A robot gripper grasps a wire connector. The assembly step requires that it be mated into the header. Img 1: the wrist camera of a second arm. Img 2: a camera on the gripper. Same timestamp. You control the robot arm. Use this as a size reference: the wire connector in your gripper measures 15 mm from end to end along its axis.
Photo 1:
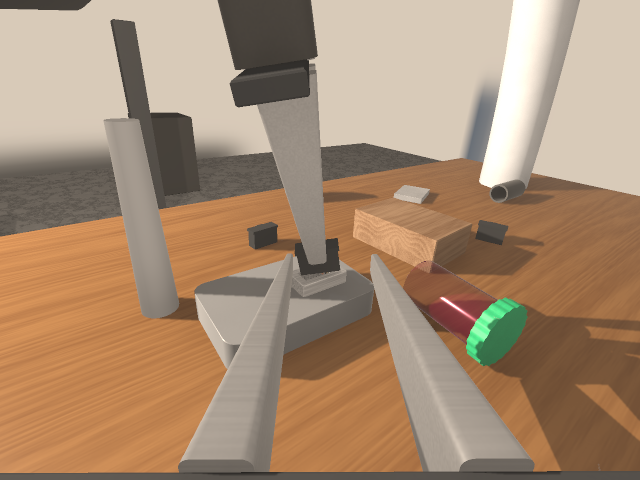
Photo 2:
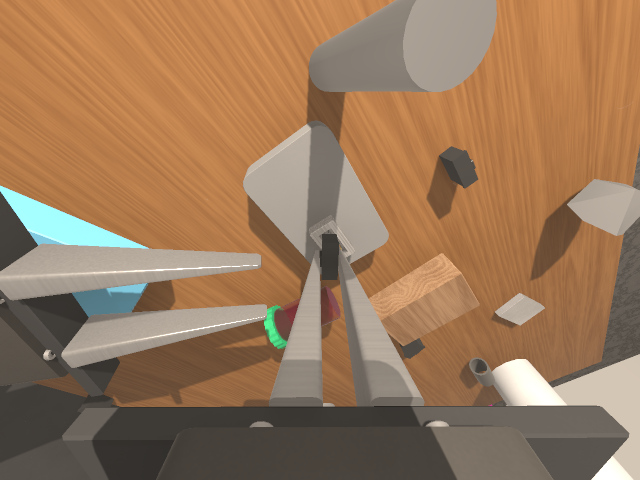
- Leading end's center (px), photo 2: [328, 249]

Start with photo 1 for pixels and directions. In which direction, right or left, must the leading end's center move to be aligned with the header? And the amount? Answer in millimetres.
Left, 1.4 mm

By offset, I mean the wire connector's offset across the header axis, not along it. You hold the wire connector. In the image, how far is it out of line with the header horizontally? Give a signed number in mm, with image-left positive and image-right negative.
-1.4 mm
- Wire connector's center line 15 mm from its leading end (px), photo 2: [330, 261]

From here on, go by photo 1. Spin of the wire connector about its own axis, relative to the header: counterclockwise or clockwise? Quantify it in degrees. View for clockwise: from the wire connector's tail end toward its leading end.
Clockwise, 34°
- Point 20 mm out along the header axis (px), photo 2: [340, 264]

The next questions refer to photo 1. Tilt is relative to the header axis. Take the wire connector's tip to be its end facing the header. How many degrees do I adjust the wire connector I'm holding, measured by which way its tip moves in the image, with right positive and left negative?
-10°
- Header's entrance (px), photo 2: [333, 243]
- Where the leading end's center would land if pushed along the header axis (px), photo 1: [320, 274]

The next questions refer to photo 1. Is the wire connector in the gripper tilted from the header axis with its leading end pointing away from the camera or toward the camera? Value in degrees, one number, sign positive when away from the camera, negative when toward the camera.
8

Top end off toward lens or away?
toward
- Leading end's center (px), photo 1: [320, 268]
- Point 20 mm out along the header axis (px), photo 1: [319, 238]

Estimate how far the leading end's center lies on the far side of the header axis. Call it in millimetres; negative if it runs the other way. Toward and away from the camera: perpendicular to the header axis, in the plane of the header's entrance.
-3.6
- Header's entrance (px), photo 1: [317, 271]
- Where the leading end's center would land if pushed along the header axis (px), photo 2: [327, 246]
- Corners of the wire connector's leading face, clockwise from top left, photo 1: [301, 265], [339, 261], [340, 270], [301, 275]
